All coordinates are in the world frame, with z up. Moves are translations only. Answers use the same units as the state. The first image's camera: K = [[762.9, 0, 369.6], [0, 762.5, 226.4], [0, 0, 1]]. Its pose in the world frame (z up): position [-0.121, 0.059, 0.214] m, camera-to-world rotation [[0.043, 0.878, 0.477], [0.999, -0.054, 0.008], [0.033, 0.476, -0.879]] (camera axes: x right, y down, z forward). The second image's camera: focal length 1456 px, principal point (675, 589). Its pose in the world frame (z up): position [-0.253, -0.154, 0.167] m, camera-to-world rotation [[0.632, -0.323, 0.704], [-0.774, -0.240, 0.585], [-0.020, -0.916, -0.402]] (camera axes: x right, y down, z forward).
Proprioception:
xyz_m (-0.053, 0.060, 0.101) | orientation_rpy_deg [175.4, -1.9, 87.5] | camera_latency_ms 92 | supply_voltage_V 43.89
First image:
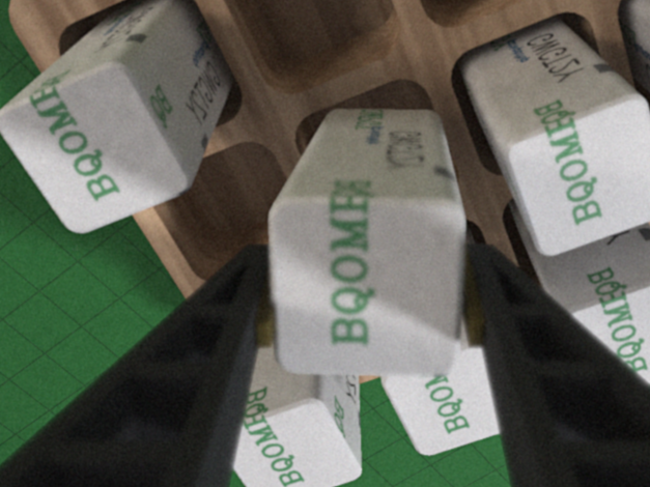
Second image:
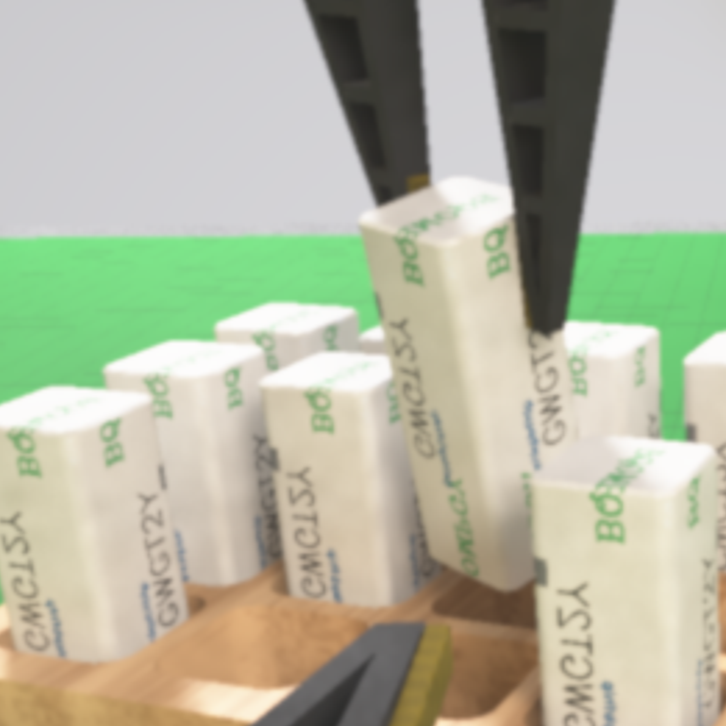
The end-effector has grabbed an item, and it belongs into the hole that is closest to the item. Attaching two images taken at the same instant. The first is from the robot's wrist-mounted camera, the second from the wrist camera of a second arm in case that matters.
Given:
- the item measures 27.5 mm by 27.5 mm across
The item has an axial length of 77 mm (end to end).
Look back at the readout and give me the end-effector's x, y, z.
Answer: (-0.053, 0.060, 0.101)
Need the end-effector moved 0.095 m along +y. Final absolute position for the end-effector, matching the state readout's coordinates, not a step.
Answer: (-0.053, 0.155, 0.101)
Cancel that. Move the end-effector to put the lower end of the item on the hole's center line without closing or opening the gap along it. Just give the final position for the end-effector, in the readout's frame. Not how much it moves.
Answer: (-0.050, 0.059, 0.101)
